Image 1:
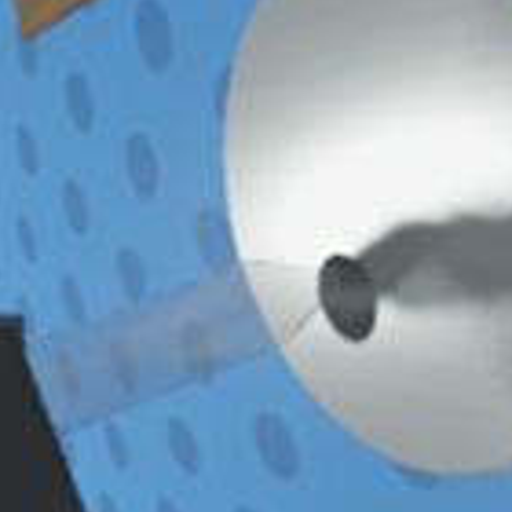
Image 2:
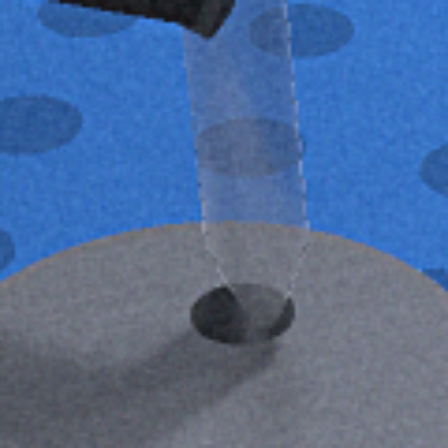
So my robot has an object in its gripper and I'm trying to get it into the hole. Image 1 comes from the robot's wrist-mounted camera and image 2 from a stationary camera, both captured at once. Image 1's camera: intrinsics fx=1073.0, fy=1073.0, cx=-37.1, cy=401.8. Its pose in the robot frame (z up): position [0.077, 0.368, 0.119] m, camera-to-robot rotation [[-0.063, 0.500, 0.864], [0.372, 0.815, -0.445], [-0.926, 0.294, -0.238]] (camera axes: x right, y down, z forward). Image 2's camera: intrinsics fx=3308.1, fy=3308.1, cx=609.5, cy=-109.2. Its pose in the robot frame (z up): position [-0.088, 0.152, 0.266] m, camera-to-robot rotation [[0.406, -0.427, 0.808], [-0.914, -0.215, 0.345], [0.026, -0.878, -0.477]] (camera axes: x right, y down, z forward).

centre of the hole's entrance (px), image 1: (345, 297)
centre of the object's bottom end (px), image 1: (332, 278)
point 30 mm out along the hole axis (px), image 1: (138, 364)
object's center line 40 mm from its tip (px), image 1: (61, 381)
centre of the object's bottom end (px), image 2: (265, 319)
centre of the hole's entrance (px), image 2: (242, 313)
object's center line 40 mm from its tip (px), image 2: (234, 21)
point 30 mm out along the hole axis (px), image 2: (235, 95)
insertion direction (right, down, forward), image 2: [-0.03, 0.88, 0.48]
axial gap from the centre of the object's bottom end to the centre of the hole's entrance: 0 mm
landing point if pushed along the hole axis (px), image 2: (265, 321)
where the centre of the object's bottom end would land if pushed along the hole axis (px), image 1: (333, 277)

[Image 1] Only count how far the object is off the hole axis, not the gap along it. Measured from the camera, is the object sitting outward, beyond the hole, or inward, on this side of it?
Outward

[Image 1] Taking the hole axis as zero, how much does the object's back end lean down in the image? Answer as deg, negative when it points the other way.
3

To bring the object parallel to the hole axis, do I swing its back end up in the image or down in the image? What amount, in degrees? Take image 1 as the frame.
up, 3°

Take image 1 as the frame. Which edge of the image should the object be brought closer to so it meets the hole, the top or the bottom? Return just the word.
bottom

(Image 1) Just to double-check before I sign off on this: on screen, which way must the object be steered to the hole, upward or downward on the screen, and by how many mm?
Downward, 3 mm
